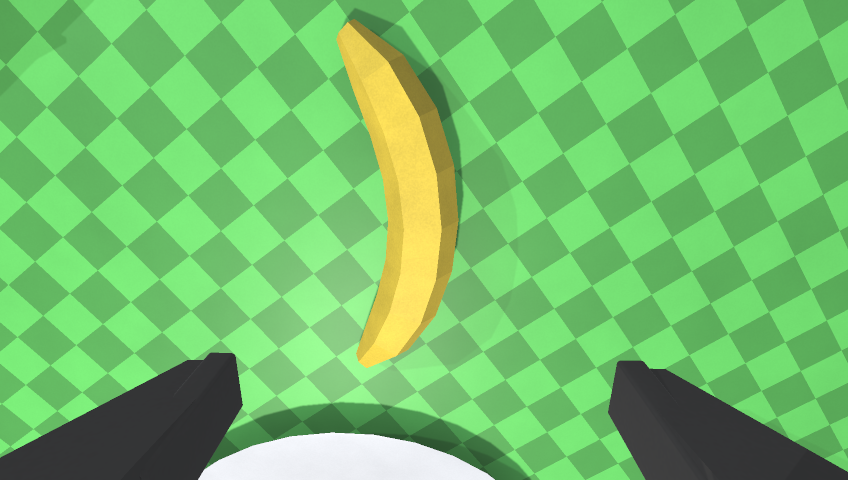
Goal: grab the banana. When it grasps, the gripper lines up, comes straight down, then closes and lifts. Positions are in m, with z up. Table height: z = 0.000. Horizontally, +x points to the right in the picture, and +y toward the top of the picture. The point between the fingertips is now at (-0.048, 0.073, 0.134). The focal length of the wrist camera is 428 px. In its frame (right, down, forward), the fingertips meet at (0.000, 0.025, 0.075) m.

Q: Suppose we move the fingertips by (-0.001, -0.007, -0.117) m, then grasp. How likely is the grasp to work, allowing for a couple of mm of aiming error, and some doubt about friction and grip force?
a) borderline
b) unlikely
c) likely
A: a
